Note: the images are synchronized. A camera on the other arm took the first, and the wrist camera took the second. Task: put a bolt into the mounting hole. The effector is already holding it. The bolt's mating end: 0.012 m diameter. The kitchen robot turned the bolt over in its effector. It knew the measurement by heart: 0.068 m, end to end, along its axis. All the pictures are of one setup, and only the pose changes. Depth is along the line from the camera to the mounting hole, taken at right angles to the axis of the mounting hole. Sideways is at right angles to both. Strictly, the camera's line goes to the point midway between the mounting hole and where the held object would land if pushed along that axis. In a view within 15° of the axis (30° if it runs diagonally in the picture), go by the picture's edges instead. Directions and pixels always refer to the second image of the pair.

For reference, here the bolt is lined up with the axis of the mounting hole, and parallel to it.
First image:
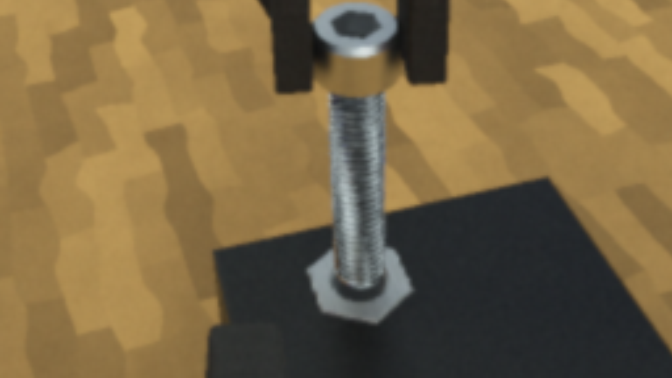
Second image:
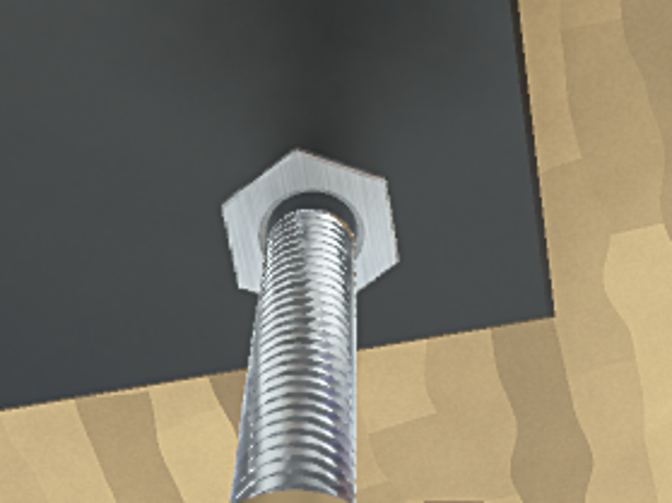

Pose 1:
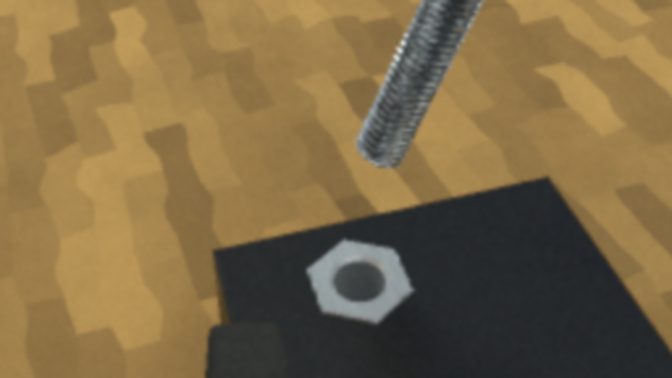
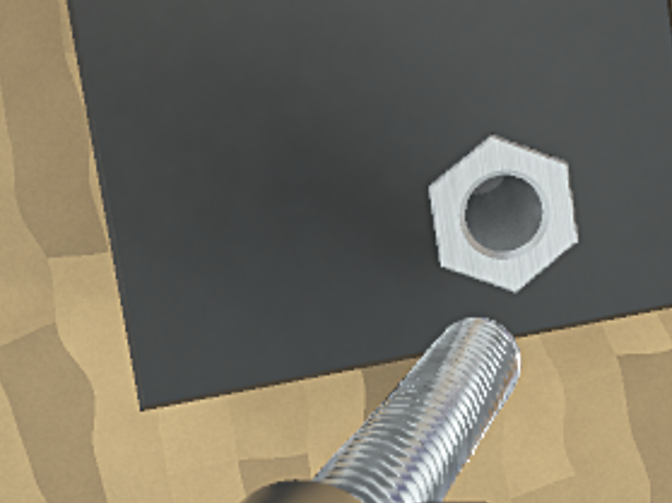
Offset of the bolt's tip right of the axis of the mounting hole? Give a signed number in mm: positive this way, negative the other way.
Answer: -11.1

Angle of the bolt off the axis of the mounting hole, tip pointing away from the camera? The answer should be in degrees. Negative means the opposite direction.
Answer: 9

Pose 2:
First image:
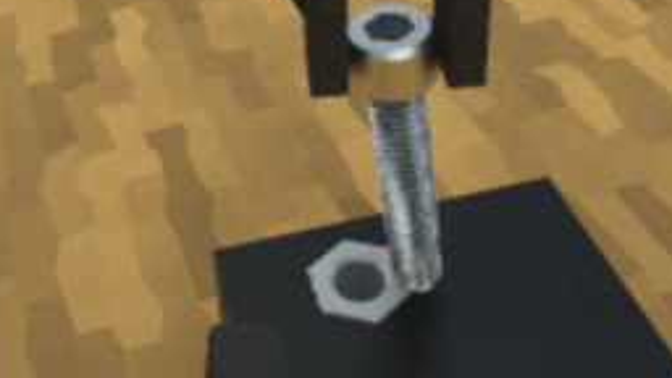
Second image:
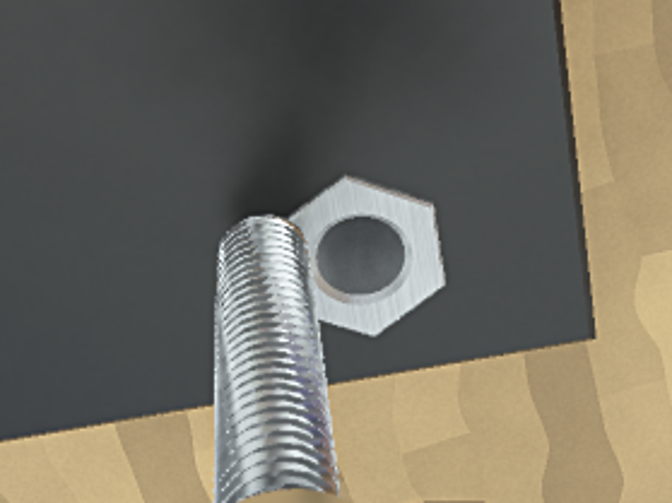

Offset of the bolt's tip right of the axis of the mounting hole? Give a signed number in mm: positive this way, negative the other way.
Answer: -13.0

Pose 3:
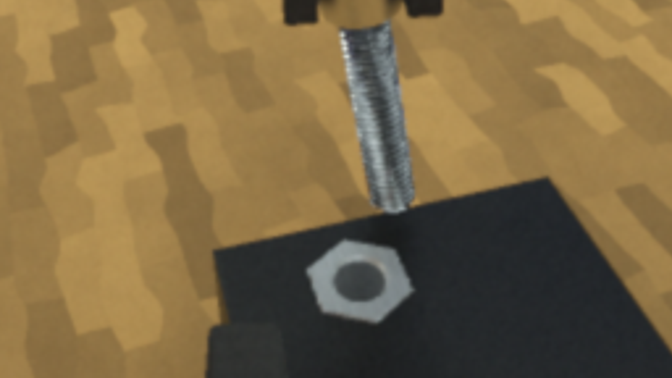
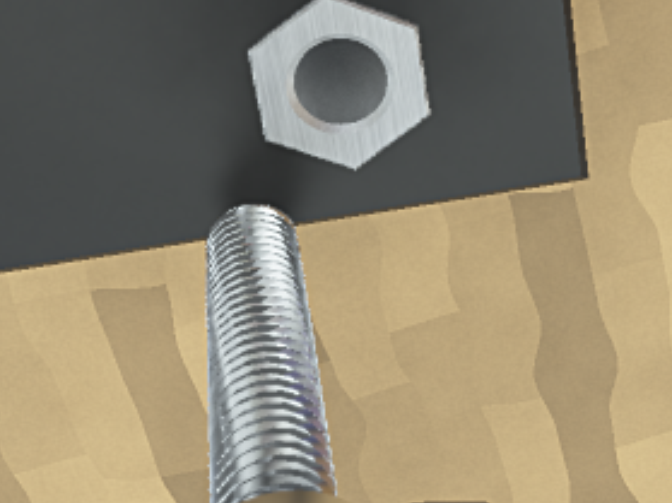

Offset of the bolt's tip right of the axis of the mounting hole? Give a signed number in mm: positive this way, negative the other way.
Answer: -9.3

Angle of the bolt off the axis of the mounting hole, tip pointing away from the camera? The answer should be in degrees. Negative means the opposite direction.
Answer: 0

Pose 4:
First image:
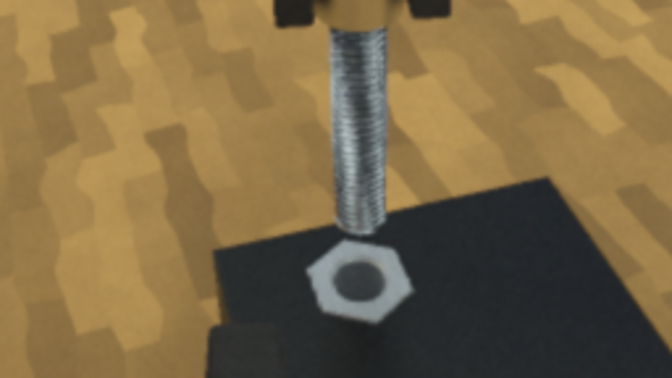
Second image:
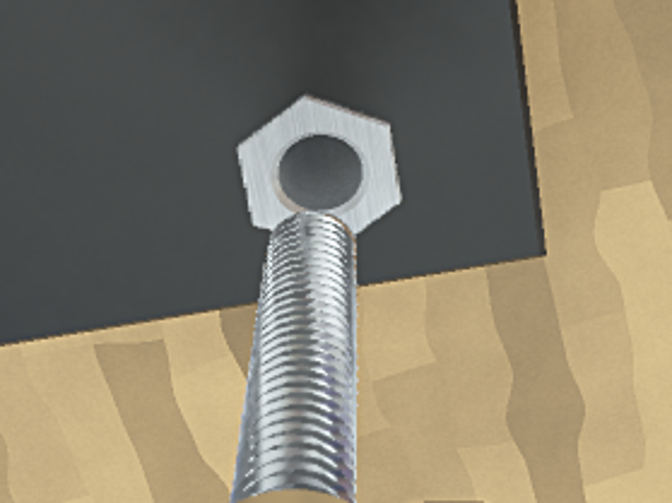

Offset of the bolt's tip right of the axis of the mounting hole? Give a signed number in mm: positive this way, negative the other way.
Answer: -0.5

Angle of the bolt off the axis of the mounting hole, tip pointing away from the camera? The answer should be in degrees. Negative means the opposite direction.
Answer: 0
